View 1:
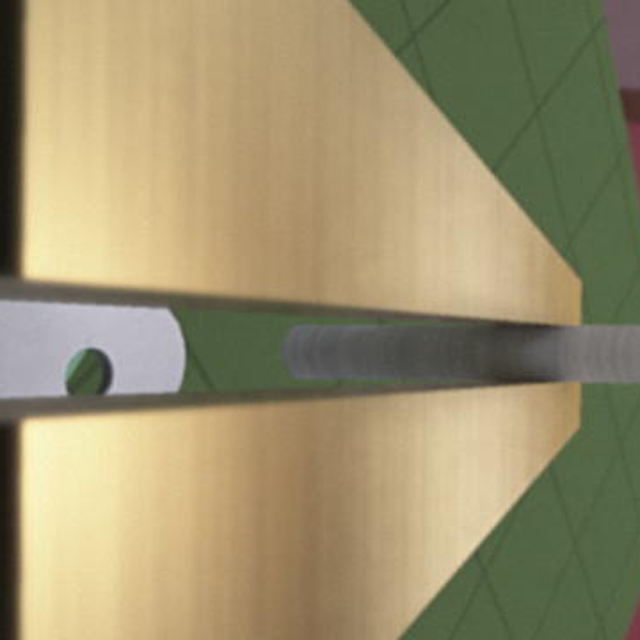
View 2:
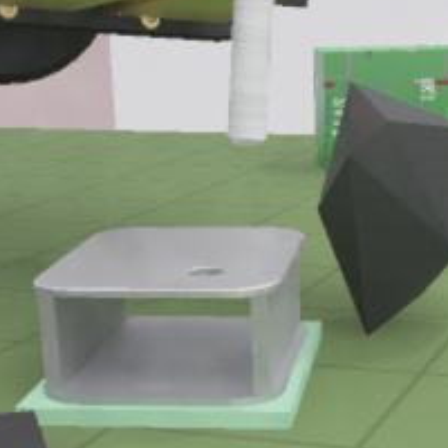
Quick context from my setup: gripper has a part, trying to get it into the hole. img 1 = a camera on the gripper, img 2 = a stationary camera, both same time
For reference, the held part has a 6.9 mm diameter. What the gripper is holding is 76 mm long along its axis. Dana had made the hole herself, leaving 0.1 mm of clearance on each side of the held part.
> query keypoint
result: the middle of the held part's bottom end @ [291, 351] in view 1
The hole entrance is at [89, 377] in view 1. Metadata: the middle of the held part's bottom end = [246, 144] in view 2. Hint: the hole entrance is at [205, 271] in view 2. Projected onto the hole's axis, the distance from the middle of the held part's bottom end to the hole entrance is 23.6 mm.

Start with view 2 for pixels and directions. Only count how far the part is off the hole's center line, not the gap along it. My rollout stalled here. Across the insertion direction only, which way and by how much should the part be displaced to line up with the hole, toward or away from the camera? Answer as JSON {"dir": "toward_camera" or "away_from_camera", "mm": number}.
{"dir": "away_from_camera", "mm": 4.4}
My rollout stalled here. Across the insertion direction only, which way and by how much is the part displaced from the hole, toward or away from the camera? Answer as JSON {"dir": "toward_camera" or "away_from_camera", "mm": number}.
{"dir": "toward_camera", "mm": 4.4}
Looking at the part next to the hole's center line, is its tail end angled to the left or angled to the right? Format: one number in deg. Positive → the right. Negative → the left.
5
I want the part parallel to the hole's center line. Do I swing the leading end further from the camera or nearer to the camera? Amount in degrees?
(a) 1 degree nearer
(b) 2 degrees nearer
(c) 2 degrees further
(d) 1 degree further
c
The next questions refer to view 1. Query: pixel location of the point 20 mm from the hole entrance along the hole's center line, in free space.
[223, 394]
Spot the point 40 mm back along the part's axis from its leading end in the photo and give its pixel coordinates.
[580, 353]
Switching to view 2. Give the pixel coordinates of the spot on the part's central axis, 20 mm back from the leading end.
[252, 25]
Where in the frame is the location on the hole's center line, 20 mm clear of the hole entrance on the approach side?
[200, 162]
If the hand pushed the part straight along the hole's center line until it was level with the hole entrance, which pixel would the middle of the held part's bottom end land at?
[251, 275]
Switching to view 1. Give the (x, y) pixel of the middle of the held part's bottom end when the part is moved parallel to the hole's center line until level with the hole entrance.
[139, 333]
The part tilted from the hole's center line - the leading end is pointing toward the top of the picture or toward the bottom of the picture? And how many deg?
down, 5 degrees
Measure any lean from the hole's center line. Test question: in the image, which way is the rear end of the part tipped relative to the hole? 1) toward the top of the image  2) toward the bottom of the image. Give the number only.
1
